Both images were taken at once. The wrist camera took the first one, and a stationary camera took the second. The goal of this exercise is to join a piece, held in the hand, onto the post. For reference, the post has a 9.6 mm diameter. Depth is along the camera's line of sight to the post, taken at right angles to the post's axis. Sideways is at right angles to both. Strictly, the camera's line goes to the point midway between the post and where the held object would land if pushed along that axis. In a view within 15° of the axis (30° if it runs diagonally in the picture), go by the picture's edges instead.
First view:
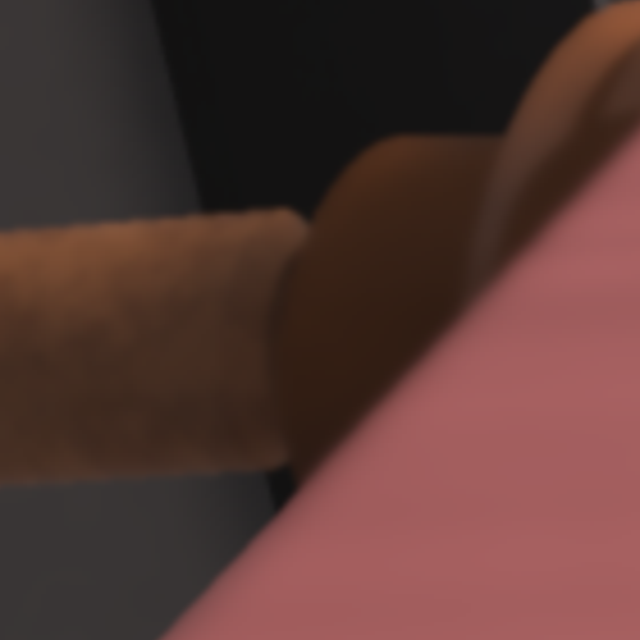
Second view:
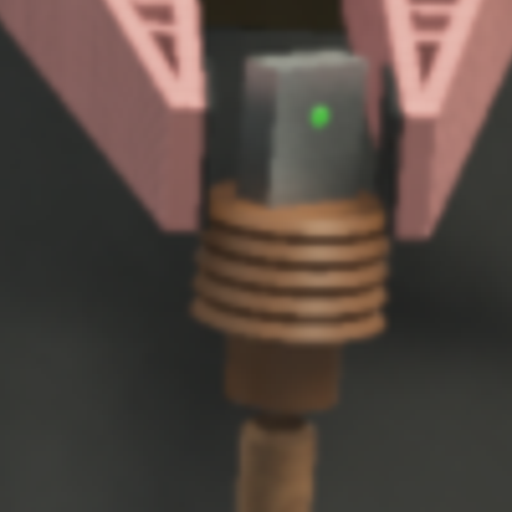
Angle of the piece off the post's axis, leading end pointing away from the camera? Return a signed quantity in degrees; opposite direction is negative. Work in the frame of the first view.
9
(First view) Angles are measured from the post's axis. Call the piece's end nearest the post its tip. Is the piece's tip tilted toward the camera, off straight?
No.
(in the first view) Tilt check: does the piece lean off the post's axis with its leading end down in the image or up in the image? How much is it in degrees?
4° up
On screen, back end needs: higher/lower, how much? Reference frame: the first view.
Higher, 4°
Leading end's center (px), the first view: [384, 331]
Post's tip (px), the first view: [306, 335]
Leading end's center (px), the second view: [280, 398]
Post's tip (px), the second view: [279, 422]
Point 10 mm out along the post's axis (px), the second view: [283, 352]
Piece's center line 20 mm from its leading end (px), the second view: [292, 249]
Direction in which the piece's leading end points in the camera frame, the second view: [-0.07, 0.98, 0.21]
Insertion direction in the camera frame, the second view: [-0.05, 0.93, 0.37]
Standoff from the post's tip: 3.4 mm
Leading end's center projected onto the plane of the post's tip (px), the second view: [279, 422]
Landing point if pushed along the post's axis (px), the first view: [305, 337]
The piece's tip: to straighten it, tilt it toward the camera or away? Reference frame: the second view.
Away, by 10°.
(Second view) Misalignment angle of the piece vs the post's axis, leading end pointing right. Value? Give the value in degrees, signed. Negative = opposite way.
-1
